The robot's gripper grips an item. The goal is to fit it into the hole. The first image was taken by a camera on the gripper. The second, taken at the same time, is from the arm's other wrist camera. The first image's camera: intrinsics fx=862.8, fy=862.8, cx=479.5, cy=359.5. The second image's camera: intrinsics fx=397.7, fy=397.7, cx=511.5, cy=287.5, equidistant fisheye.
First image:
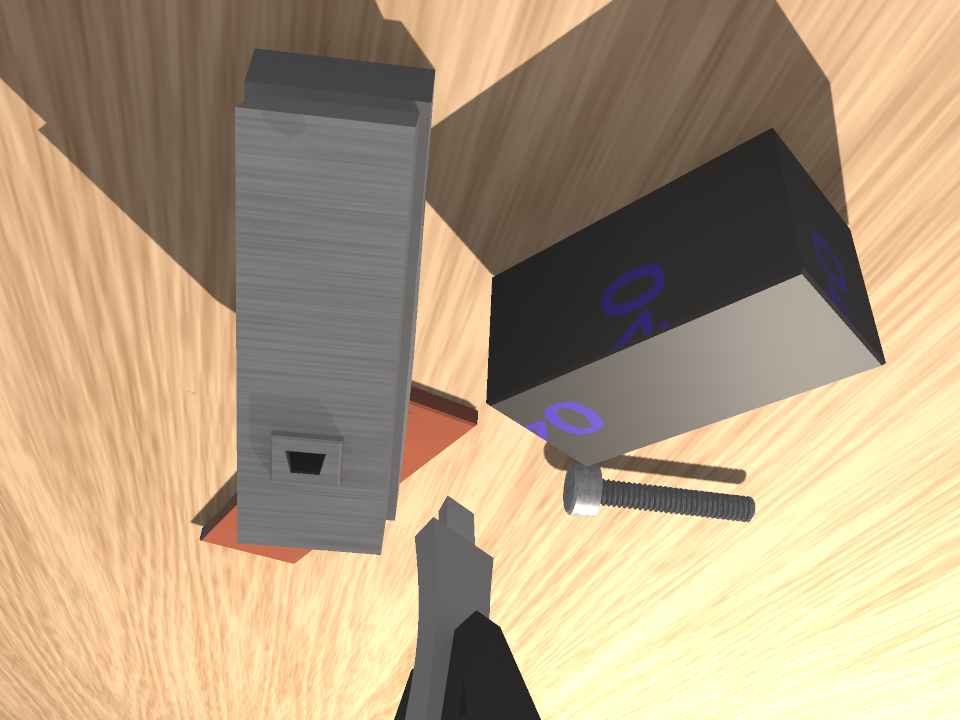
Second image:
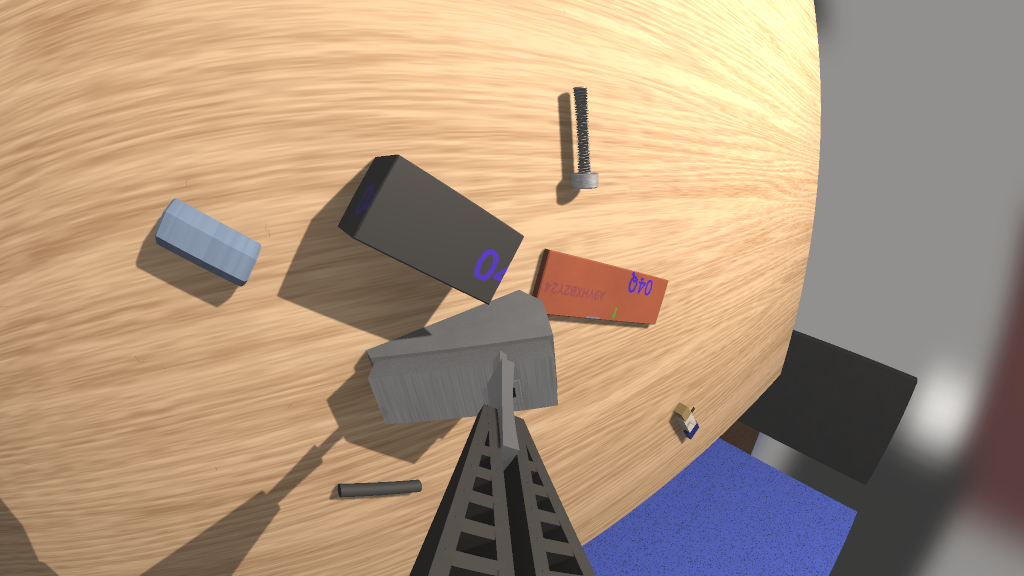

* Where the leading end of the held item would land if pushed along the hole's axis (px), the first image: [455, 472]
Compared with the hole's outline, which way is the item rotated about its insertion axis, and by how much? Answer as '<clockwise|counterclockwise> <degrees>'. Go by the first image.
clockwise 34
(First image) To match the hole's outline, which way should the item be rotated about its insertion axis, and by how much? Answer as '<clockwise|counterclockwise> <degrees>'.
counterclockwise 34
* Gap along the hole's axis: 11.4 mm
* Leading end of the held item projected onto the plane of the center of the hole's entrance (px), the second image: [499, 340]
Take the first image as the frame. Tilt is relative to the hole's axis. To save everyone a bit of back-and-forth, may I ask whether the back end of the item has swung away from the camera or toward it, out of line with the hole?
Toward
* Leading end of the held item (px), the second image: [500, 357]
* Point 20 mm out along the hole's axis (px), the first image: [282, 533]
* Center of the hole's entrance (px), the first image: [305, 463]
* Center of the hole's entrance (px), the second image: [510, 393]
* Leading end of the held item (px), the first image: [454, 510]
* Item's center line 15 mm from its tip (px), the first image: [454, 567]
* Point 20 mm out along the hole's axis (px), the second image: [513, 426]
